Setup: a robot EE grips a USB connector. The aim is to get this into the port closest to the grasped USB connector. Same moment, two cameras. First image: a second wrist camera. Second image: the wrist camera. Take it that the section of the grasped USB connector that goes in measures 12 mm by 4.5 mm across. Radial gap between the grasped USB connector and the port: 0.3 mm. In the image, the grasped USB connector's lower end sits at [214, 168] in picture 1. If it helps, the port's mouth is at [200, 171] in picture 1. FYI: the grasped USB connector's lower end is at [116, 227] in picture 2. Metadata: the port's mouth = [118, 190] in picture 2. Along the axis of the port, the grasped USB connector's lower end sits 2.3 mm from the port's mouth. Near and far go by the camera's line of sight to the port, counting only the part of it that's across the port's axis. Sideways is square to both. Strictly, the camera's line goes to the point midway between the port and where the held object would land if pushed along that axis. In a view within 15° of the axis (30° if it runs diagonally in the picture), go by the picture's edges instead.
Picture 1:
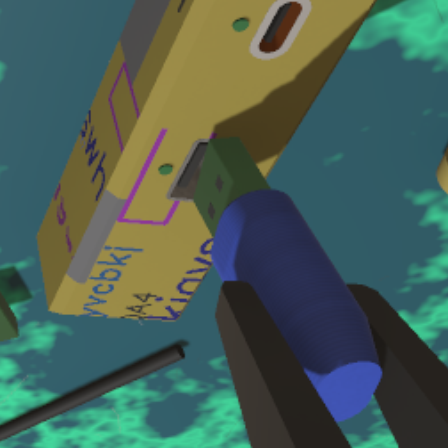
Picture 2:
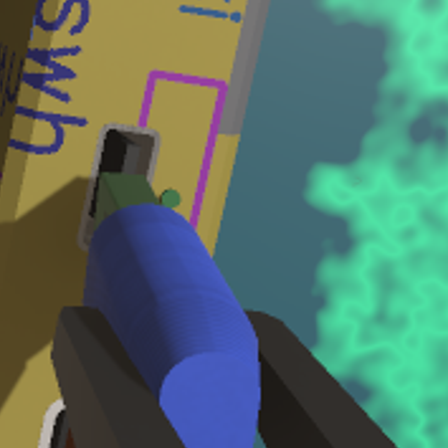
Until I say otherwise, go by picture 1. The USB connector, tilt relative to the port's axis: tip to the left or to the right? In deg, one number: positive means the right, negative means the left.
-9
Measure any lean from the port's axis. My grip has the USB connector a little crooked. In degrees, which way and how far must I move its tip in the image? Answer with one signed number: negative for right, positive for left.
-9°
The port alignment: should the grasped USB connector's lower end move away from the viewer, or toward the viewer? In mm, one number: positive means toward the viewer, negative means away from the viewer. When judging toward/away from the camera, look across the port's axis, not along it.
-2.7
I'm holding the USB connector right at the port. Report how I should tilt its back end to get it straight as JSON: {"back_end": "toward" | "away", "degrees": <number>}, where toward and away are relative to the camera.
{"back_end": "away", "degrees": 4}
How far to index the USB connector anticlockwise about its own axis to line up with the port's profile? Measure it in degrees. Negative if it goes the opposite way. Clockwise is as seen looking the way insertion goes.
-7
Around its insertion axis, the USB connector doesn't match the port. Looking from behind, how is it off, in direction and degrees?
Counter-clockwise by 7°
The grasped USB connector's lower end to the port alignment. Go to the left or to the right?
left
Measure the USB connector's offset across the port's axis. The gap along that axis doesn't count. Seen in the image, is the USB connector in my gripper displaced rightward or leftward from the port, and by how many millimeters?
Rightward, 2.0 mm
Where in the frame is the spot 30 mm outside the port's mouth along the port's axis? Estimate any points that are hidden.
[255, 351]
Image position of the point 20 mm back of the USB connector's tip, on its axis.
[274, 272]
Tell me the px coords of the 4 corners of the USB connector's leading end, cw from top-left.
[208, 138], [239, 135], [221, 197], [191, 200]
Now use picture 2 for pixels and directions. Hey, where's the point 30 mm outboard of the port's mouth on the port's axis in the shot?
[231, 279]
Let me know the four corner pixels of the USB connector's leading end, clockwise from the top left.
[99, 171], [145, 174], [132, 282], [87, 278]
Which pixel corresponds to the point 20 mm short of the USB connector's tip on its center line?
[157, 313]
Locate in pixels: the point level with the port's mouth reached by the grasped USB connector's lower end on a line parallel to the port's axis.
[109, 221]
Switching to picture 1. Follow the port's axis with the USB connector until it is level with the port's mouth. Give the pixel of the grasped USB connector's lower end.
[210, 156]
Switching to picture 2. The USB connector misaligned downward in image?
Yes
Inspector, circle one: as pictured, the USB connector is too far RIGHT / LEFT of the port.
Left
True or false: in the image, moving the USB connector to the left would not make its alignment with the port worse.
False
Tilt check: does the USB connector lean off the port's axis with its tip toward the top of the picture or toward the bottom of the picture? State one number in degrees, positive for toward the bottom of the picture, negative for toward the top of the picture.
-7
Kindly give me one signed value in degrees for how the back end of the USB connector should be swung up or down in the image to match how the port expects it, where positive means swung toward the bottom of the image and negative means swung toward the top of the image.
-7°
